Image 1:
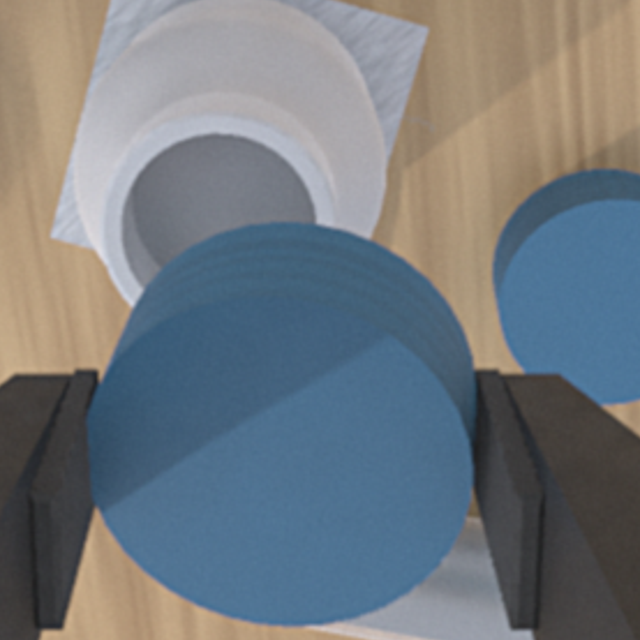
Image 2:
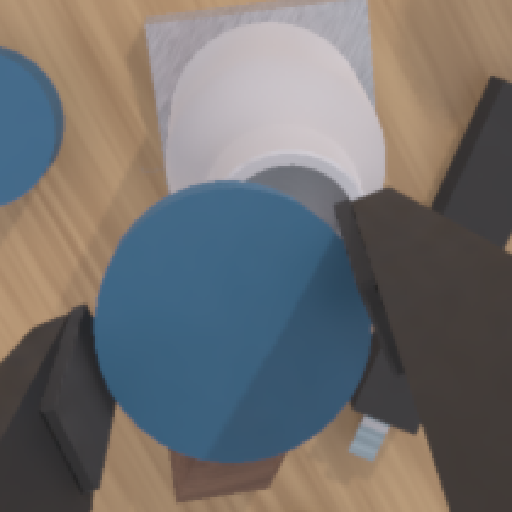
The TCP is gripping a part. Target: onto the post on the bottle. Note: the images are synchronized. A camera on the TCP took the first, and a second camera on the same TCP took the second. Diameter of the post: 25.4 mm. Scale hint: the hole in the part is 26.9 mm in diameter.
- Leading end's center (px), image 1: (296,383)
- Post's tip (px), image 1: (219,230)
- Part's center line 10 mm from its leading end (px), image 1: (281,444)
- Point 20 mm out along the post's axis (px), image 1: (210,276)
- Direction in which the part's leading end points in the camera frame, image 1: [0.12, -0.46, 0.88]
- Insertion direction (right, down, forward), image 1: [0.00, -0.25, 0.97]
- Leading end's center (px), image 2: (228,306)
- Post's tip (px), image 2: (288,230)
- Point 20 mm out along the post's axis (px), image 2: (298,282)
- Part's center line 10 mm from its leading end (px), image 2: (232,320)
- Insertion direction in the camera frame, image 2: [-0.02, -0.33, 0.95]
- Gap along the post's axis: 33.5 mm
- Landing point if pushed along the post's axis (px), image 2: (224,214)
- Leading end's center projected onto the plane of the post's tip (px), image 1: (294,288)

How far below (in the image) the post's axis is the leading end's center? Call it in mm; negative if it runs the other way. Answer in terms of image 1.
6.2

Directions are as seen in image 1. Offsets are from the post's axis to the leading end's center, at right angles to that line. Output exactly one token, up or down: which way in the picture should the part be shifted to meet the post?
up

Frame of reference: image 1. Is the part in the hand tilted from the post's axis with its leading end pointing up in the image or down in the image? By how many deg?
Up, 13°

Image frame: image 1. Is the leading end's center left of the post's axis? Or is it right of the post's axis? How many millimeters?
Right, 8.0 mm

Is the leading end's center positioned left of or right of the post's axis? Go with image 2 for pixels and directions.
Left

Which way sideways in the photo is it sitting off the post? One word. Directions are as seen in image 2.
left

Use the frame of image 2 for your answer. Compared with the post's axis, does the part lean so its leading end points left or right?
Left

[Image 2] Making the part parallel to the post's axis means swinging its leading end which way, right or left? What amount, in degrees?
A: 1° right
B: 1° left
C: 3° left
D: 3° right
D
